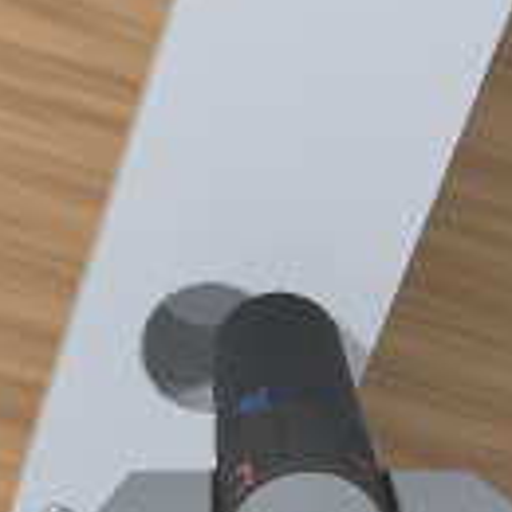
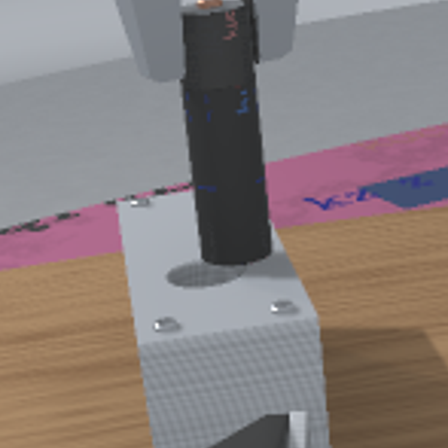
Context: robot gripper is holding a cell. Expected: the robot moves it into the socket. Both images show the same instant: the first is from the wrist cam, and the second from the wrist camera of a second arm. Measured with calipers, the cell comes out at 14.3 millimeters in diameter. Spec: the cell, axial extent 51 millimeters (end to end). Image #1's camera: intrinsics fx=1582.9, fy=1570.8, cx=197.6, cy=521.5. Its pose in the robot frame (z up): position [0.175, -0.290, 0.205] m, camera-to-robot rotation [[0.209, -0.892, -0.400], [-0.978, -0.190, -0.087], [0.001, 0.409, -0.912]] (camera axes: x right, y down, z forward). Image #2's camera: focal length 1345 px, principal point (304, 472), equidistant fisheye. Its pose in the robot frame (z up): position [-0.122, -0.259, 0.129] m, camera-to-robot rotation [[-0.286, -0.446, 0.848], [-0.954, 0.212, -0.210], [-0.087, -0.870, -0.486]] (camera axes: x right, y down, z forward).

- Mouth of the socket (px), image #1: (211, 351)
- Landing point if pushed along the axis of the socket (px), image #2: (238, 263)

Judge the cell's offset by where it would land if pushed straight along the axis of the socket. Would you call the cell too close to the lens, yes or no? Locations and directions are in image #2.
No
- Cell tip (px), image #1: (277, 353)
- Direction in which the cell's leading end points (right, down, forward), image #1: [0.00, -0.41, 0.91]
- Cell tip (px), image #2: (237, 254)
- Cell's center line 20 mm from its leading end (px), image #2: (226, 158)

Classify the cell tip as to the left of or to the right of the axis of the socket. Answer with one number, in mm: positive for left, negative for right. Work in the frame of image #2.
-6.5

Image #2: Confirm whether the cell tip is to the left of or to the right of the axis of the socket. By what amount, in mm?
6.5 mm right
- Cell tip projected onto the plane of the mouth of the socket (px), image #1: (276, 348)
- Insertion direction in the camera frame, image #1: [0.00, -0.41, 0.91]

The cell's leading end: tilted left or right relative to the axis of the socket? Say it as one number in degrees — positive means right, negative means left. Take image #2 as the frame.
0
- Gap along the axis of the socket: 1.8 mm
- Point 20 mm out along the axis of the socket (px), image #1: (212, 414)
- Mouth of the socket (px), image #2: (206, 272)

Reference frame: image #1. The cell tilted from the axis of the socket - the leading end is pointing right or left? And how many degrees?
0°
